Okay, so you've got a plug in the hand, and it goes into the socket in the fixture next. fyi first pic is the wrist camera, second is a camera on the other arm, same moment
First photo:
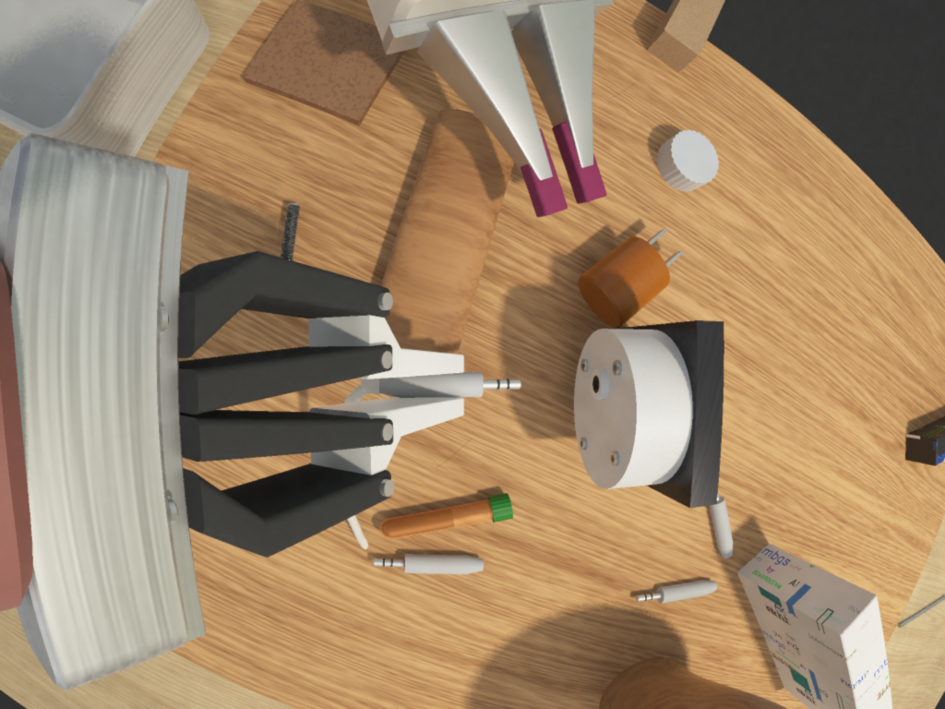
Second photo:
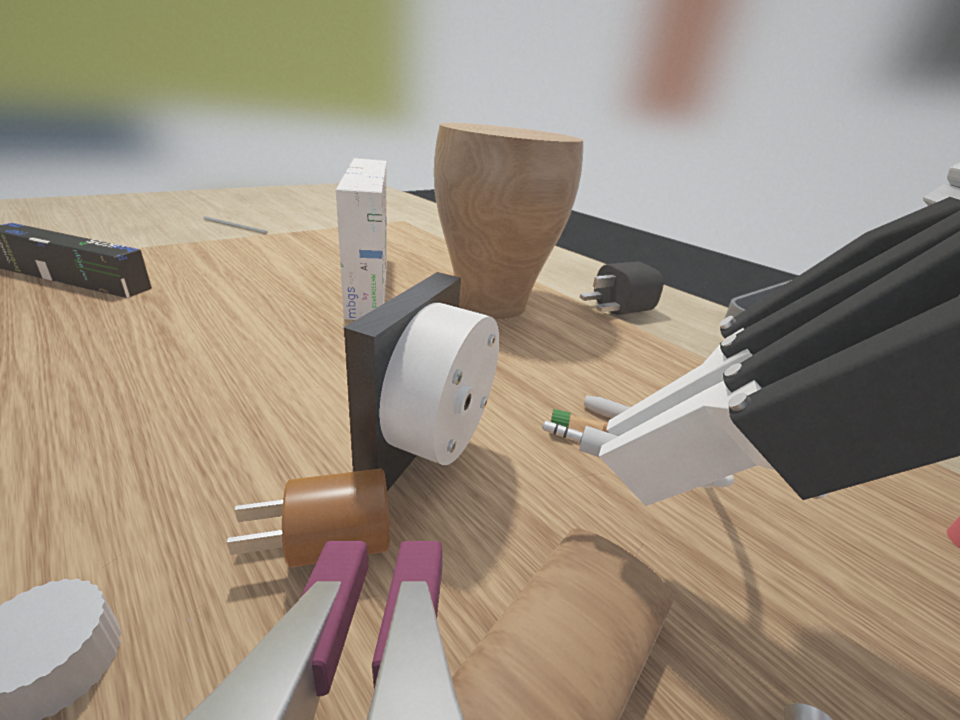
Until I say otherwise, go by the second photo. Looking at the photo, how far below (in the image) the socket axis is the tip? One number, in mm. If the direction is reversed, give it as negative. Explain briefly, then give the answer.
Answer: Tip at [543, 425], socket at [467, 401]
Gap along the axis ≈ 29.1 mm
Pushed straight in, it lands at [467, 399]
Its miss has a component of 1.8 px toward the top of the picture
Scale that way ≈ 2.73 px/mm
Offset = 1.8 / 2.73 = 0.7 mm
Final answer: -0.7

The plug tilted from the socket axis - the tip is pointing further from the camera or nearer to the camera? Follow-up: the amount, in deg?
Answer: 0 deg

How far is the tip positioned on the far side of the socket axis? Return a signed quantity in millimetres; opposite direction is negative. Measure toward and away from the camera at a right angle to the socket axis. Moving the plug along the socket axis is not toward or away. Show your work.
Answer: The second photo: tip at [543, 425], socket at [467, 401]
The first photo: tip at [520, 384], socket at [596, 384]
Let g be the gap along the axis, d the offset away from the second photo's camera, and s the offset downward in the second photo
s ≈ -0.7 mm
In the second photo it looks 27.5 mm out along the axis: 0.96 g + 0.29 d = 27.5
In the first photo it looks -0.5 mm across the axis (down is positive): 0.75 d - 0.67 s = -0.5
Solving: g = 29.0 mm, d = -1.3 mm
Final answer: -1.3
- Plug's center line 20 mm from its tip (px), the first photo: [464, 384]
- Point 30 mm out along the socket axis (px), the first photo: [517, 385]
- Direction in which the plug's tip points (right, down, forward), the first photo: [0.99, 0.00, 0.15]
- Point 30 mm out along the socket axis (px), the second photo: [545, 427]
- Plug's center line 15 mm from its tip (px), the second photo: [585, 439]
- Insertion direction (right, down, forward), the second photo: [-0.92, -0.27, 0.29]
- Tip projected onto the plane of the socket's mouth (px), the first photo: [597, 382]
